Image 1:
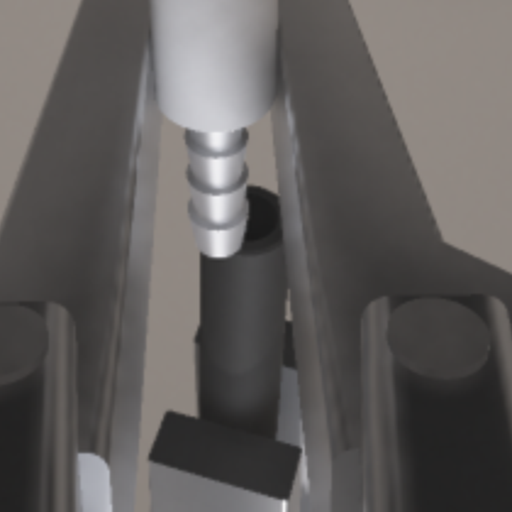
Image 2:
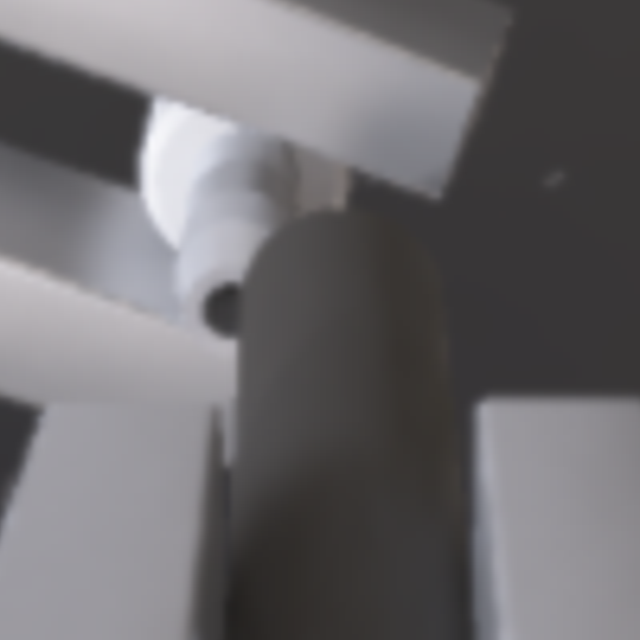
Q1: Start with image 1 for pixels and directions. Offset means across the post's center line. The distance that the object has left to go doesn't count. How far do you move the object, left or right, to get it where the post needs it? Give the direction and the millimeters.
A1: 2.5 mm left

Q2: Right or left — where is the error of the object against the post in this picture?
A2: Right

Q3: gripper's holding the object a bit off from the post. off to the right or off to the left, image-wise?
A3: to the right

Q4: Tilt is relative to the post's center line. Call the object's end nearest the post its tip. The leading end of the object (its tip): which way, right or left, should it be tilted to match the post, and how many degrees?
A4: Left, 2°

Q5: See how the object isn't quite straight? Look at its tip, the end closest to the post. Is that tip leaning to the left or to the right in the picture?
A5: Right

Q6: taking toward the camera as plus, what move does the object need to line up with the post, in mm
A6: +4.0 mm
